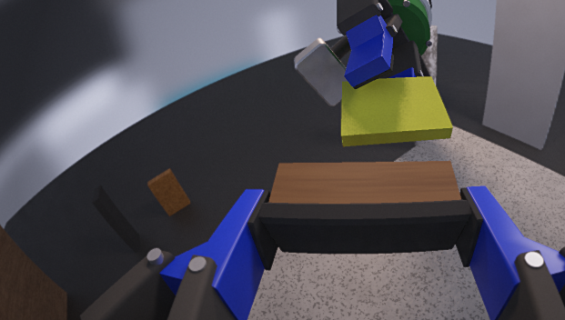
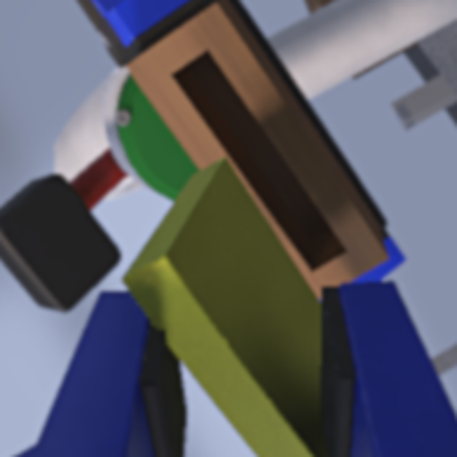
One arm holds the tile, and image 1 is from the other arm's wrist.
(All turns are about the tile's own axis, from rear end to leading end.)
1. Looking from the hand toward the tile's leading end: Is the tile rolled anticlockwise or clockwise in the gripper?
Anticlockwise
